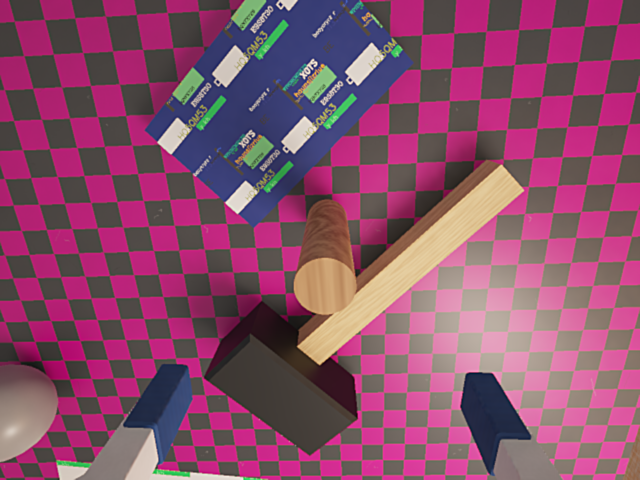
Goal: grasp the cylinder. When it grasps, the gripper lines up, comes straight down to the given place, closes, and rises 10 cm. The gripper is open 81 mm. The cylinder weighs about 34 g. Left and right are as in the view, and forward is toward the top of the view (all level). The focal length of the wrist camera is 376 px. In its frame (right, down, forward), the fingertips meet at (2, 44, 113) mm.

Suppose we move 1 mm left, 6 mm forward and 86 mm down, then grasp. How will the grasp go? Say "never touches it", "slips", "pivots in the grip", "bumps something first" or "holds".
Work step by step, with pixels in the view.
Open fingertips: (247, 255) and (406, 258)
Their height above the table: 69 mm
Way in: clear.
The fingers overlap it by 34 mm from their tips.
Width at the pads: 26 mm
Once gripped, the pads press on it head-on.
Weight: about 34 g
Center of mass: (326, 244), 0 mm horizontally from the middle of where it's gripped
The pads can hold that.
Answer: holds
